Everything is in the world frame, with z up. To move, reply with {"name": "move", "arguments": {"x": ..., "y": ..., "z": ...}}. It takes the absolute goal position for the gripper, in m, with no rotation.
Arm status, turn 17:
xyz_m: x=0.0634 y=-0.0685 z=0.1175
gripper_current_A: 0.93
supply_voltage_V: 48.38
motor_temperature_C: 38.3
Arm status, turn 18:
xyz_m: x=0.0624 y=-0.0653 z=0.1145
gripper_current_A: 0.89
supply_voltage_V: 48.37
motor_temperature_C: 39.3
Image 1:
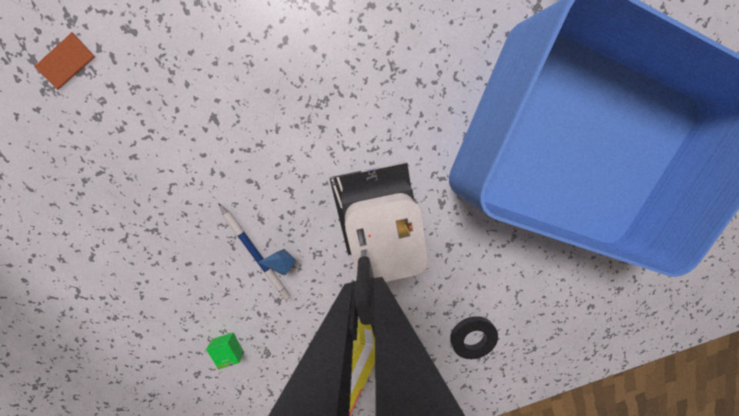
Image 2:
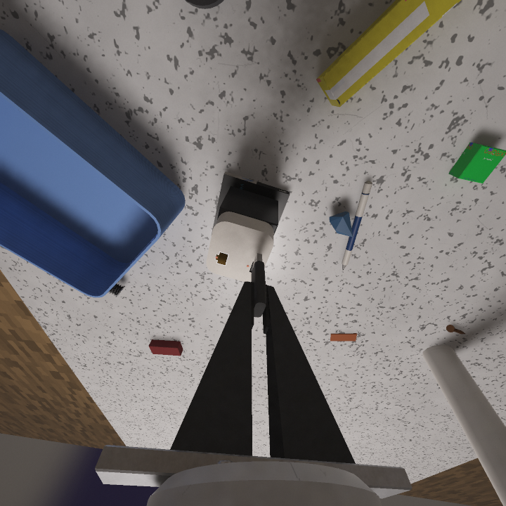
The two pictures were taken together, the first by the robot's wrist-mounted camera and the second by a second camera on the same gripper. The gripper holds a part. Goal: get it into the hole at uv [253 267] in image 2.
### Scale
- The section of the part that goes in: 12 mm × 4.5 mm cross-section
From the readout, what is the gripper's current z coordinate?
0.1145
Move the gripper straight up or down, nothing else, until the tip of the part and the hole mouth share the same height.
{"name": "move", "arguments": {"x": 0.0624, "y": -0.0653, "z": 0.1105}}
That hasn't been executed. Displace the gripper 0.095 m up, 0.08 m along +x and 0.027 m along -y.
{"name": "move", "arguments": {"x": 0.1424, "y": -0.0923, "z": 0.2095}}
